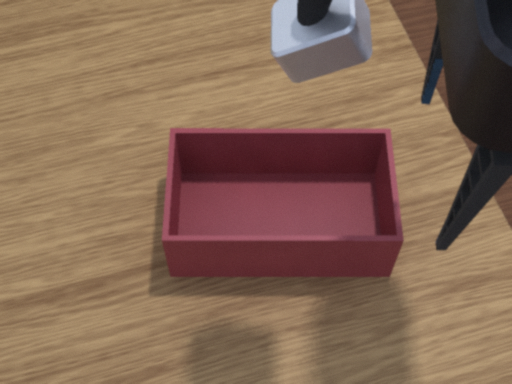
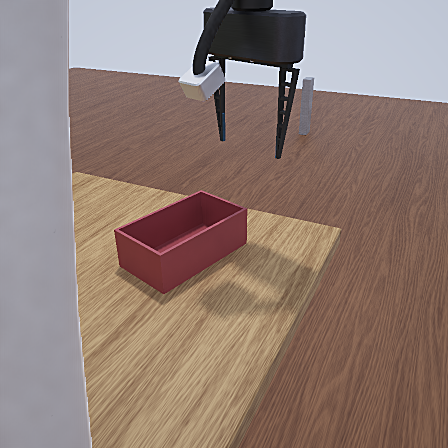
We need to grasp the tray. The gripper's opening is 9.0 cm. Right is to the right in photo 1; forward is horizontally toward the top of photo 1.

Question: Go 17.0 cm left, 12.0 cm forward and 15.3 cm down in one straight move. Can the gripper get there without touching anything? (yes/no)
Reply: no
